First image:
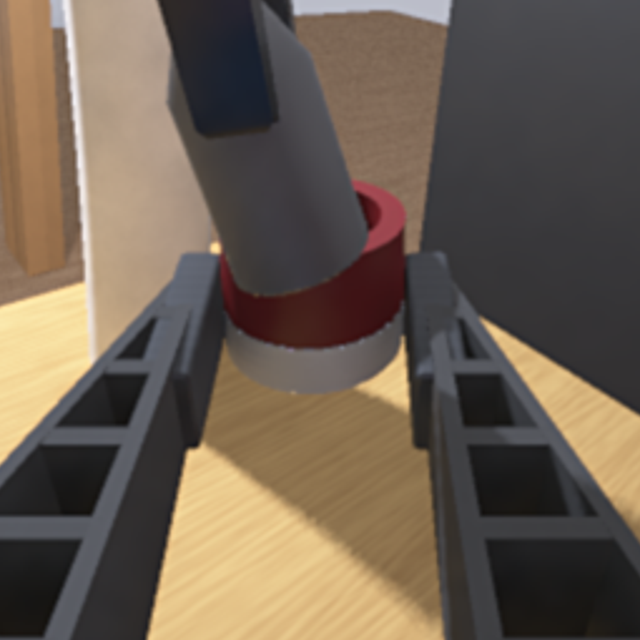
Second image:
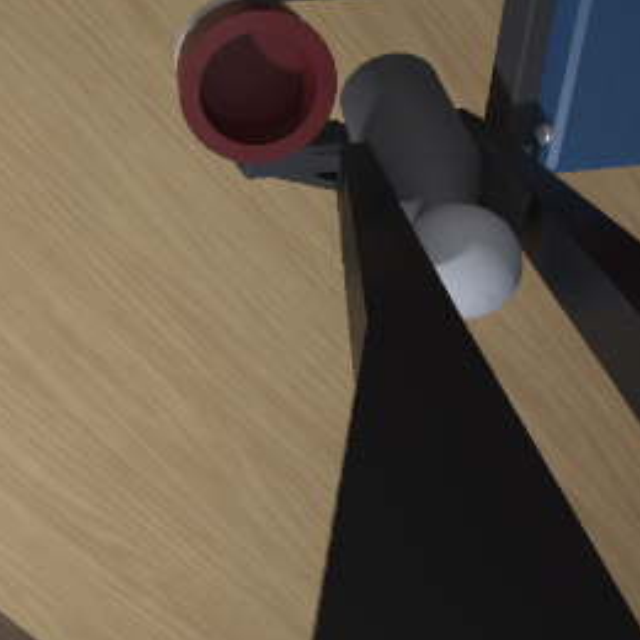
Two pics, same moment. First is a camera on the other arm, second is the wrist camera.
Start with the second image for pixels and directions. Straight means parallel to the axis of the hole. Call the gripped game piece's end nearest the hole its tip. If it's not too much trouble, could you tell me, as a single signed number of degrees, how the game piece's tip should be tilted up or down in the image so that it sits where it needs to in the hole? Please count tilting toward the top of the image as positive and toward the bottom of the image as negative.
-17°
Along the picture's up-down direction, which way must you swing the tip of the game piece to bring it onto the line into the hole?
Downward
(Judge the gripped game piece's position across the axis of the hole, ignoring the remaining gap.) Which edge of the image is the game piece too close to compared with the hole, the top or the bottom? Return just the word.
top
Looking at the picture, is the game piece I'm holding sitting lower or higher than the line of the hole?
higher
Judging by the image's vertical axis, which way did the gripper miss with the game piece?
Up
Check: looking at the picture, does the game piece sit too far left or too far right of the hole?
Too far right
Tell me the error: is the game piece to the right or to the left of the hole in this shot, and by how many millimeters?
To the right, 24 millimeters
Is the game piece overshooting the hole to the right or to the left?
right
